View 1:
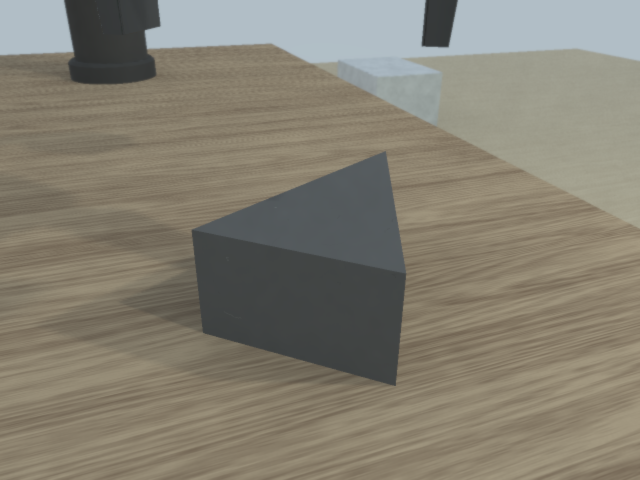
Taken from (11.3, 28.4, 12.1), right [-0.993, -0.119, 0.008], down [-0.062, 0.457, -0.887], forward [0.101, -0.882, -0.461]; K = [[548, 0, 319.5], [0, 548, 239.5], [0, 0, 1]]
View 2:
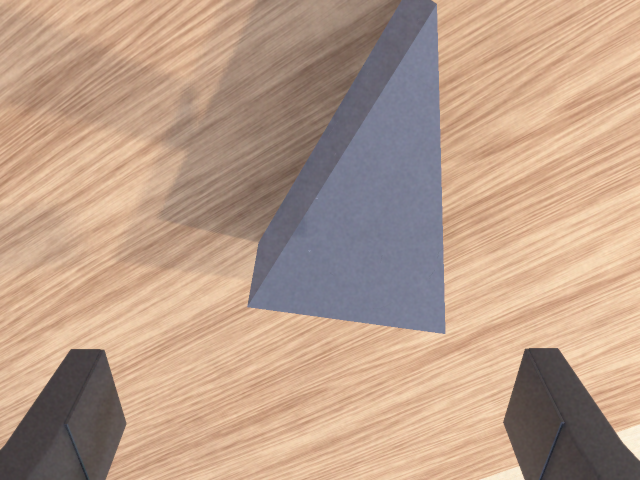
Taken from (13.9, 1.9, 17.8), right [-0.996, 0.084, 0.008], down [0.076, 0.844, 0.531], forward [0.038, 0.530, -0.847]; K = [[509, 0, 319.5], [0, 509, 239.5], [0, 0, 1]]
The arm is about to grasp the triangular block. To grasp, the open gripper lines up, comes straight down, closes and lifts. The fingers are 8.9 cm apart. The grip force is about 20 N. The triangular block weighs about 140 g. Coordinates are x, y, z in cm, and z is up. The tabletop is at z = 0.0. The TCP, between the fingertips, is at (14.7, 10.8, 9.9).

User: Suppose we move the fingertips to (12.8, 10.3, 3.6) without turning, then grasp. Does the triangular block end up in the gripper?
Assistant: Yes

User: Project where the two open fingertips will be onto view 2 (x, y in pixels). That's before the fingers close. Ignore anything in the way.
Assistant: (234, 222) and (510, 222)
